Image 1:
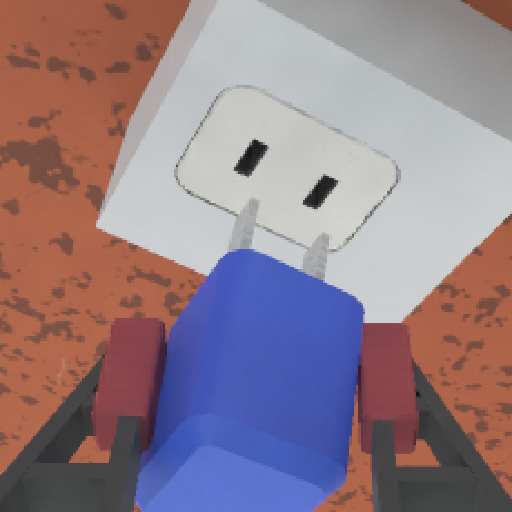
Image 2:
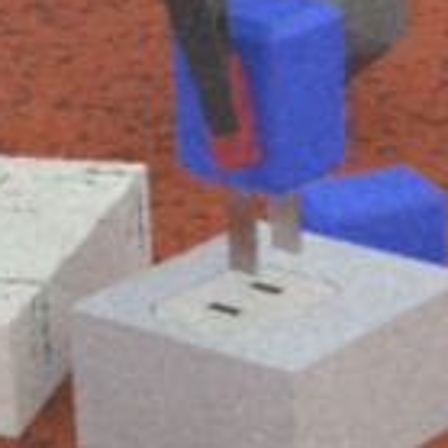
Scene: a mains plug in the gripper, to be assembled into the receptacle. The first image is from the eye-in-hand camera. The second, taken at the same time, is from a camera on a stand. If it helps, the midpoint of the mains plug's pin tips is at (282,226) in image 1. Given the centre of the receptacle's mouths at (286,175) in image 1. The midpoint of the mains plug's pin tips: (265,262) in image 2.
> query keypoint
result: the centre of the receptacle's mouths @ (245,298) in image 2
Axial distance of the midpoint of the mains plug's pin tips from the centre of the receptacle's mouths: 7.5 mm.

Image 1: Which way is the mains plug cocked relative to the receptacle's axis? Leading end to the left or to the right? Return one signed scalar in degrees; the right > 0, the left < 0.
+0.9
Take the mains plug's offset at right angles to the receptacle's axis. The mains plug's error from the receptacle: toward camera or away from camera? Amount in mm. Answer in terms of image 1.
Away from camera, 4.0 mm.
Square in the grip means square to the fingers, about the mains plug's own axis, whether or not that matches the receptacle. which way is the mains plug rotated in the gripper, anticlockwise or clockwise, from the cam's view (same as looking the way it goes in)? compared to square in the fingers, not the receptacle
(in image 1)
clockwise
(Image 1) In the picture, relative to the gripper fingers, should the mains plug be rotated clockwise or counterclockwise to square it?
It should be rotated counterclockwise.
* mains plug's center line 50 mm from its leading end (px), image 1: (232,493)
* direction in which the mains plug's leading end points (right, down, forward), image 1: [0.09, -0.79, 0.61]
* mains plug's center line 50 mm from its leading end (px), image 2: (255,9)
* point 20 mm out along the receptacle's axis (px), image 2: (241,200)
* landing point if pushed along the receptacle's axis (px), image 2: (266,298)
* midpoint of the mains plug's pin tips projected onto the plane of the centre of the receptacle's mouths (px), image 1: (288,195)
